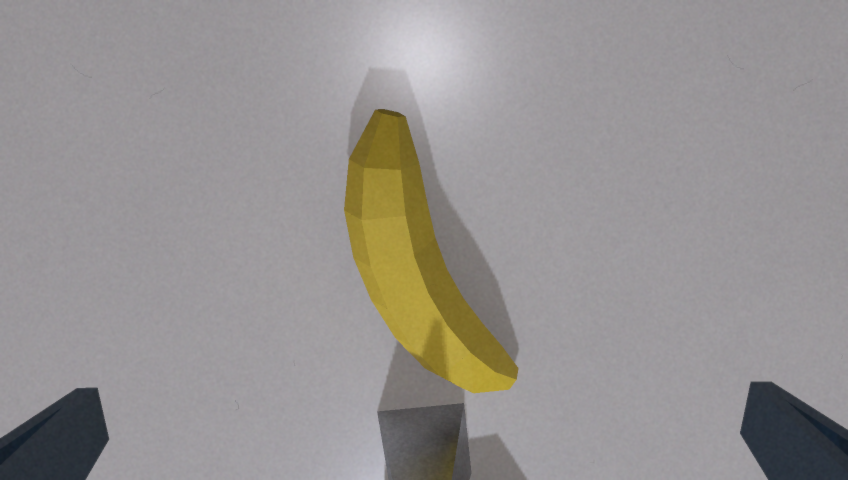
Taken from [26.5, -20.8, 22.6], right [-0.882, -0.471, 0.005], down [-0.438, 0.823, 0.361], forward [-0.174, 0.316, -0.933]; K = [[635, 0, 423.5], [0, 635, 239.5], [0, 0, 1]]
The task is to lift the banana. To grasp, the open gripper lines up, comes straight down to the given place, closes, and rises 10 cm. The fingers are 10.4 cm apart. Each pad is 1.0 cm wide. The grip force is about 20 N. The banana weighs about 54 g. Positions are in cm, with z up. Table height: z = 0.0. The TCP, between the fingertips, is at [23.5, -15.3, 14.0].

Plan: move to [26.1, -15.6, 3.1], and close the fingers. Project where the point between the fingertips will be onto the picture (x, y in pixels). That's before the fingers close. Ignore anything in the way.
[352, 157]

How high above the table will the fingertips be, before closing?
3.1 cm

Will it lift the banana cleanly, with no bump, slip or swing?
No.

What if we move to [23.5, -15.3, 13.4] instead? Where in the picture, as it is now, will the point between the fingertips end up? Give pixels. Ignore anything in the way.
[424, 389]

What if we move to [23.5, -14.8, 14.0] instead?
[411, 431]

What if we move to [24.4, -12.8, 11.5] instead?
[330, 406]

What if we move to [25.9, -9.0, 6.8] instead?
[250, 384]

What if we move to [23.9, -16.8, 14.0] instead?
[445, 323]

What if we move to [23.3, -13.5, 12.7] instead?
[387, 440]

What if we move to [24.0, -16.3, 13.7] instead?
[426, 340]

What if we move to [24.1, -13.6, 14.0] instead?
[345, 467]
